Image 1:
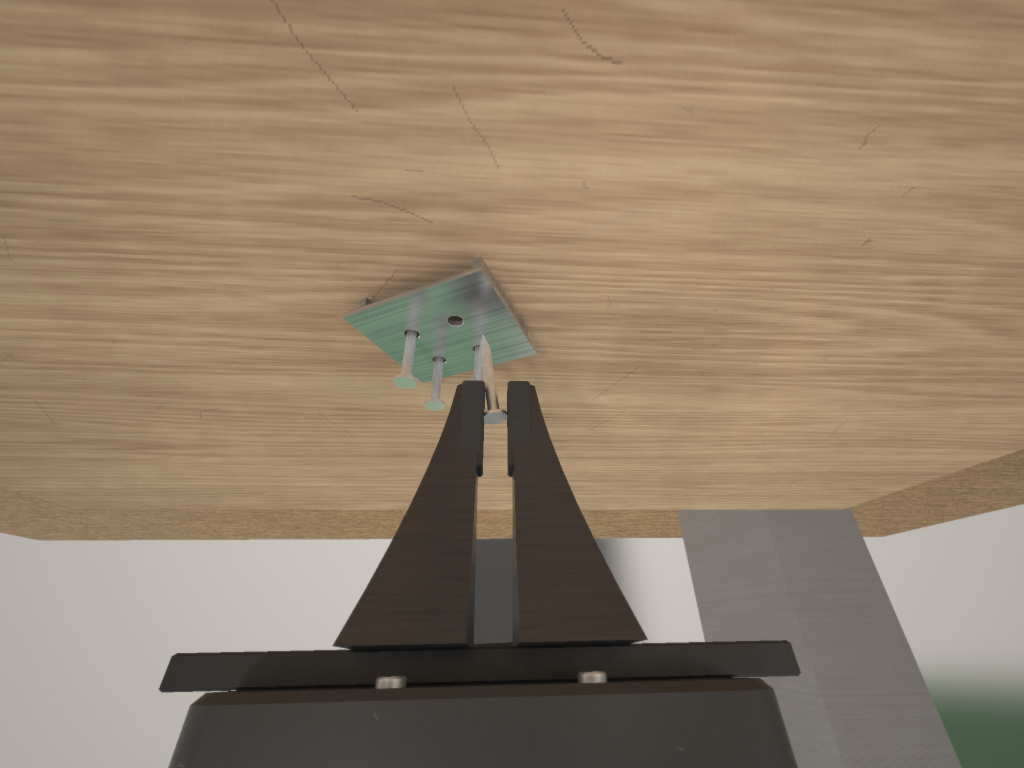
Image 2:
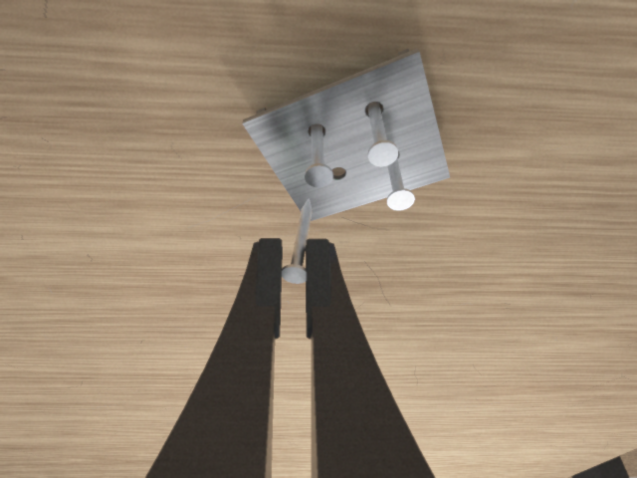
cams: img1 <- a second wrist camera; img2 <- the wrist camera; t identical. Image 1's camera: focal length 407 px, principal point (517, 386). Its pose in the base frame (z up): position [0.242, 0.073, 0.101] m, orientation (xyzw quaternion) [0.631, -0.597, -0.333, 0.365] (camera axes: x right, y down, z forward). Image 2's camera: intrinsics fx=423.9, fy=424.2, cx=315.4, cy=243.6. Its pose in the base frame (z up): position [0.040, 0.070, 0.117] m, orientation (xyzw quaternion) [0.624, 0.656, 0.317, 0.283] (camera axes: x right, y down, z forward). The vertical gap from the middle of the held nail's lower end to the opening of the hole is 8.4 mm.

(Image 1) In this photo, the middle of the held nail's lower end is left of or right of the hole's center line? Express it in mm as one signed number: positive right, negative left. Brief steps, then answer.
Leading end at (482, 335), hole at (455, 321)
Gap along the axis ≈ 8.4 mm
Pushed straight in, it lands at (483, 315)
Its miss has a component of 27.8 px right
Scale that way ≈ 2.96 px/mm
Offset = 27.8 / 2.96 = 9.4 mm
=> 9.4
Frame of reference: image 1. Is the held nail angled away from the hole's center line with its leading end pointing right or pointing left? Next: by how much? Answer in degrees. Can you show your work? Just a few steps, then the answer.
Leading end at (482, 335)
30 mm back along its center line: (494, 416)
If it were straight, that would be at (480, 417)
The difference has a component of 14.6 px right
At about 3.46 px/mm, that's 14.6 / 3.46 = 4.2 mm
Its tail end leans asin(4.2 / 30) = 8° that way, so its leading end points left
=> Left, 8 deg
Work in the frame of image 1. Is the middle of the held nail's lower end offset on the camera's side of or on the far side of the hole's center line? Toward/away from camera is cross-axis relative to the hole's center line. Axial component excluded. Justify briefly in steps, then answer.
Image 1: leading end at (482, 335), hole at (455, 321)
Image 2: leading end at (308, 199), hole at (338, 173)
Let g be the gap along the axis, d the offset away from image 1's camera, and s the offset to the right in image 1
s ≈ 9.4 mm
In image 1 it looks 3.5 mm out along the axis: 0.77 g + 0.63 d - 0.03 s = 3.5
In image 2 it looks 7.0 mm out along the axis: 0.66 g - 0.73 d - 0.18 s = 7.0
Solving: g = 8.4 mm, d = -4.3 mm
=> Camera's side
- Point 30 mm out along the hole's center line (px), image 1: (449, 397)
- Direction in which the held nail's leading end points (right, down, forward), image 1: [-0.16, -0.85, 0.50]
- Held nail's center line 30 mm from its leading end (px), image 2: (294, 274)
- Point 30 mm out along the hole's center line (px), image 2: (344, 243)
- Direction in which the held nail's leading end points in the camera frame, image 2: [0.12, -0.76, 0.64]
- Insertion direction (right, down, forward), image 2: [-0.03, -0.77, 0.64]
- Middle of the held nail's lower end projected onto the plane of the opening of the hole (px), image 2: (308, 181)
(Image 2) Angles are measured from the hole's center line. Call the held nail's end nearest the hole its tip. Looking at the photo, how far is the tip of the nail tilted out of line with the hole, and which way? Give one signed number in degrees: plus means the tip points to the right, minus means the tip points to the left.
8°
